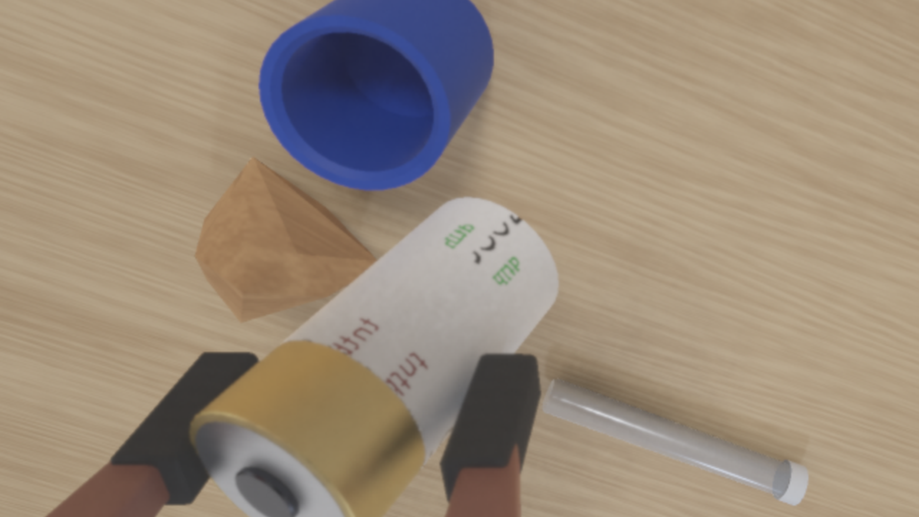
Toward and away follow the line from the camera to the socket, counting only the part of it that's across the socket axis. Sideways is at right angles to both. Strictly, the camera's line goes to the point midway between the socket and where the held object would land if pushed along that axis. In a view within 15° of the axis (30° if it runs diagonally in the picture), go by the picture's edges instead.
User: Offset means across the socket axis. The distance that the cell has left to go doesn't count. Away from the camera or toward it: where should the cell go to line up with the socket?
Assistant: Toward it
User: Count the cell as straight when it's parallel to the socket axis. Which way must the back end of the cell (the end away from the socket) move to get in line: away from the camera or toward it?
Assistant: Toward it
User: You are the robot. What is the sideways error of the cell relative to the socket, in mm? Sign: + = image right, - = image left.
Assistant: +33.8 mm
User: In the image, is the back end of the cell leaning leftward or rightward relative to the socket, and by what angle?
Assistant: Leftward, 14°
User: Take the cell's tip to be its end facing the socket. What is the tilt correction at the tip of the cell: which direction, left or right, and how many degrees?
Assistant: Left, 14°
